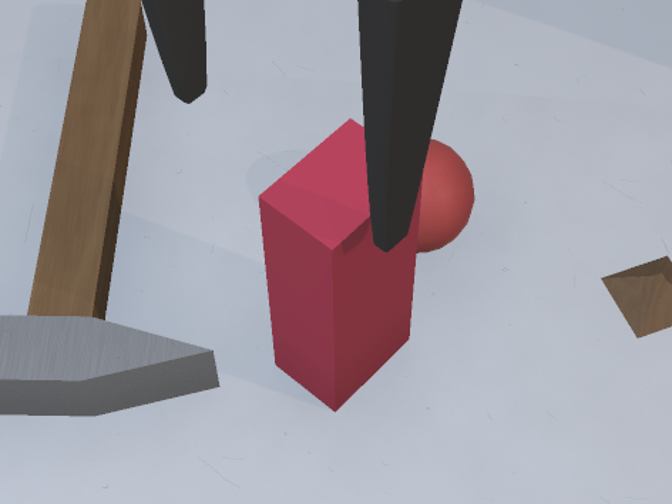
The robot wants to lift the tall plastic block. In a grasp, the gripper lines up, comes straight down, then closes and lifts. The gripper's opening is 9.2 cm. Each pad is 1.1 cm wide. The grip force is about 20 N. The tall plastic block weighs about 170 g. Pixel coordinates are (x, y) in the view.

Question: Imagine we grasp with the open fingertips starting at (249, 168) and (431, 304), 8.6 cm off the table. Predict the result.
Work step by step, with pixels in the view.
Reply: Way in: clear.
The fingers overlap it by 3.0 cm from their tips.
Width at the pads: 3.4 cm
Once gripped, the pads press on it head-on.
Weight: about 170 g
Center of mass: (342, 275), 0.3 cm horizontally from the middle of where it's gripped
The pads can hold that.
Answer: It's held firmly, and lifts cleanly.
